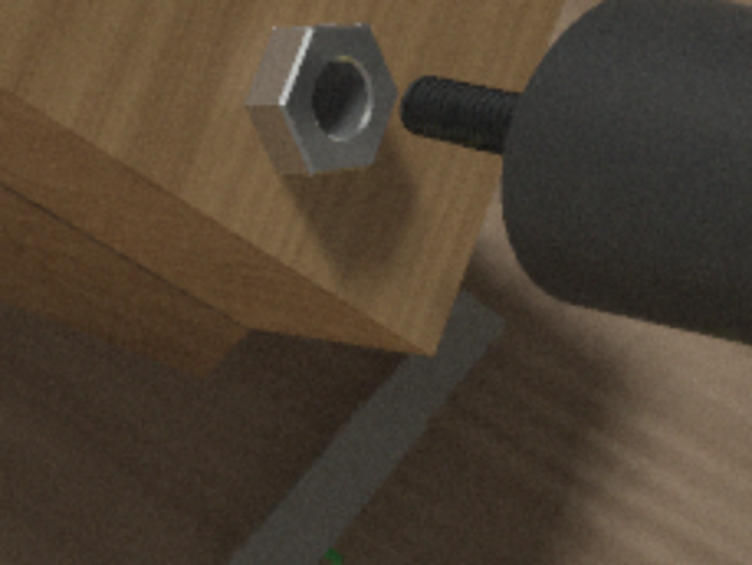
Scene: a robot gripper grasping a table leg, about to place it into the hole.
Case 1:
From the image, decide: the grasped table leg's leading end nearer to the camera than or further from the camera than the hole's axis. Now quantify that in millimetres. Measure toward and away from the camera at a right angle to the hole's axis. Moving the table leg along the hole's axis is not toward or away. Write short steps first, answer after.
Leading end at (421, 104), hole at (343, 98)
Gap along the axis ≈ 4.2 mm
Pushed straight in, it lands at (385, 104)
Its miss has a component of 43.1 px further from the camera
Scale that way ≈ 7.23 px/mm
Offset = 43.1 / 7.23 = 6.0 mm
=> Further, 6.0 mm
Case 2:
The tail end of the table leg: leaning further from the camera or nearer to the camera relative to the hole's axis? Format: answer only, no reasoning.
Nearer
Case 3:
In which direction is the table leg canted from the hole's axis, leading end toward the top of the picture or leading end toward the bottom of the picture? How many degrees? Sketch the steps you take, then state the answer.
Leading end at (421, 104)
30 mm back along its center line: (695, 165)
If it were straight, that would be at (725, 107)
The difference has a component of 58.6 px toward the bottom of the picture
At about 12.27 px/mm, that's 58.6 / 12.27 = 4.8 mm
Its tail end leans asin(4.8 / 30) = 9° that way, so its leading end points toward the top of the picture
=> Up, 9°
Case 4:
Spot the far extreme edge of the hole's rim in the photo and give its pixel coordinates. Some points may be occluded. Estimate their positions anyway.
(370, 99)
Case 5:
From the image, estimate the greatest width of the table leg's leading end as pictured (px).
61 px
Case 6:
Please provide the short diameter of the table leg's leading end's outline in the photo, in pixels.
45 px
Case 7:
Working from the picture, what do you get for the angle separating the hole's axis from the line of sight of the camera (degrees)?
48°
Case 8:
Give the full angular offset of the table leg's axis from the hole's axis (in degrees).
11°
